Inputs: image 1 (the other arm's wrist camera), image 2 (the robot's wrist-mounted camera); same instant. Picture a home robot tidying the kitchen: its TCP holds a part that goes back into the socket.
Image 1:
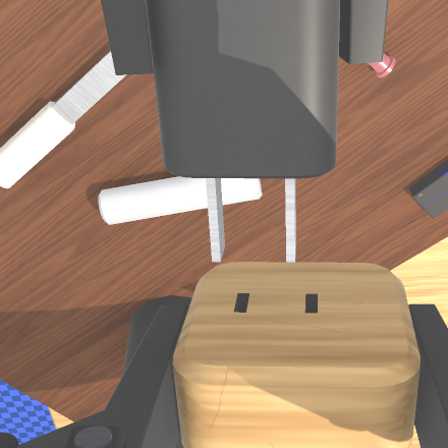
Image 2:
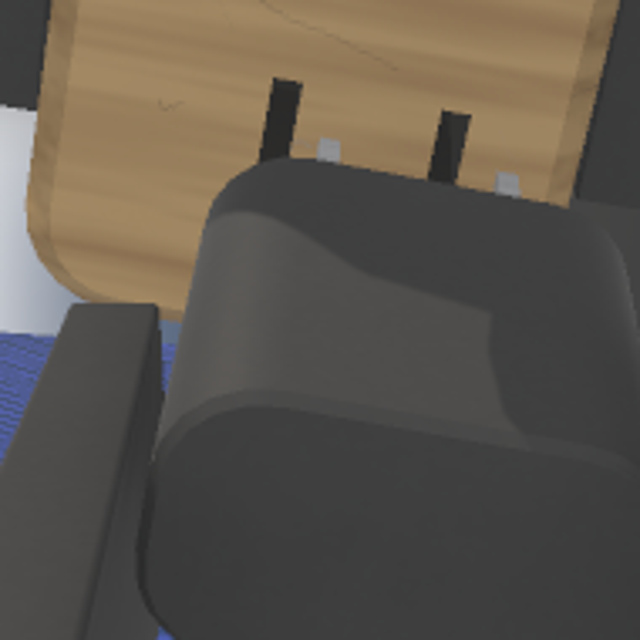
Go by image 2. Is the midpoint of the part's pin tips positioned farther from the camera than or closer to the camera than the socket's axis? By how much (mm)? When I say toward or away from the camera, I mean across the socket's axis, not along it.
Farther, 0.2 mm

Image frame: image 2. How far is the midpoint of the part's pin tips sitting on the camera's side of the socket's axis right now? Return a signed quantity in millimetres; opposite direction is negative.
-0.2

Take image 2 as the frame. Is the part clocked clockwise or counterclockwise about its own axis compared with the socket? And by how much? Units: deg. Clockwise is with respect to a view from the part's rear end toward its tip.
0°

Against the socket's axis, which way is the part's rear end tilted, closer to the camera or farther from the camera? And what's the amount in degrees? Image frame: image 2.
0°

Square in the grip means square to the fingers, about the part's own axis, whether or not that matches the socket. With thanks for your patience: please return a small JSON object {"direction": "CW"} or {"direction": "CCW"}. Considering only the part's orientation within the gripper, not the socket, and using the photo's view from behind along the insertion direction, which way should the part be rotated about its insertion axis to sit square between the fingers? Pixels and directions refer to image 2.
{"direction": "CCW"}
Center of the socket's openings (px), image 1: (276, 302)
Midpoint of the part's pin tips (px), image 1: (255, 255)
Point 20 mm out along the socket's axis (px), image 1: (274, 198)
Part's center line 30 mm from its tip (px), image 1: (247, 78)
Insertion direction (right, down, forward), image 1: [0.01, 0.87, 0.50]
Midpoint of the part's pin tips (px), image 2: (410, 194)
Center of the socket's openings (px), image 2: (363, 140)
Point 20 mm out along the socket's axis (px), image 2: (356, 250)
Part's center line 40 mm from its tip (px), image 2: (406, 474)
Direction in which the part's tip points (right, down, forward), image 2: [0.00, -0.44, 0.90]
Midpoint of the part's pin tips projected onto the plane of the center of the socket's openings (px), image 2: (411, 144)
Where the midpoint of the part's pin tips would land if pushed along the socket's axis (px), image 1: (257, 303)
